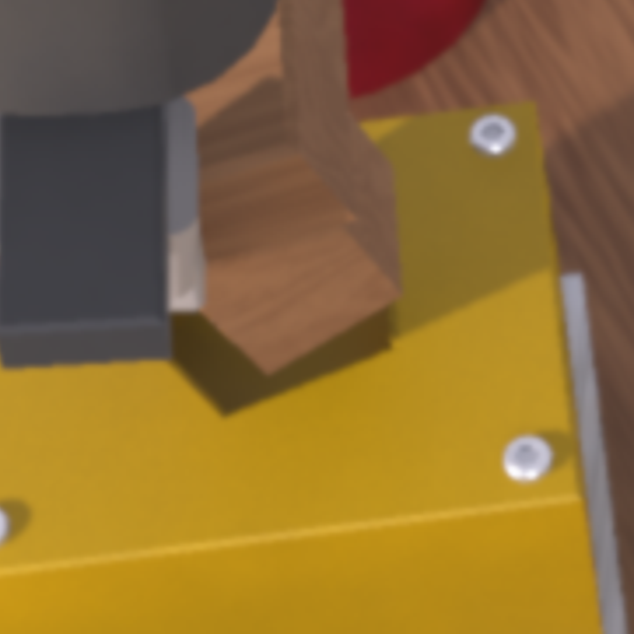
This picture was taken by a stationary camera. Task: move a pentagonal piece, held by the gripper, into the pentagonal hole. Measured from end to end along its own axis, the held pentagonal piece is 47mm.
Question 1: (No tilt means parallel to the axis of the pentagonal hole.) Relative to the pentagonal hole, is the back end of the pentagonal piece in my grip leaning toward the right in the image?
No
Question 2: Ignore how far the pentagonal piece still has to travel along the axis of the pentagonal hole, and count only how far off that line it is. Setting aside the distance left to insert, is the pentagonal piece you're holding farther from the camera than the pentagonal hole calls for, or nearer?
Nearer
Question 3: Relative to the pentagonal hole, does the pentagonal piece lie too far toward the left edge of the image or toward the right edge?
It lies too far toward the right edge.
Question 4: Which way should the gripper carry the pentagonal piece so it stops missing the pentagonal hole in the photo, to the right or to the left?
It should carry it to the left.
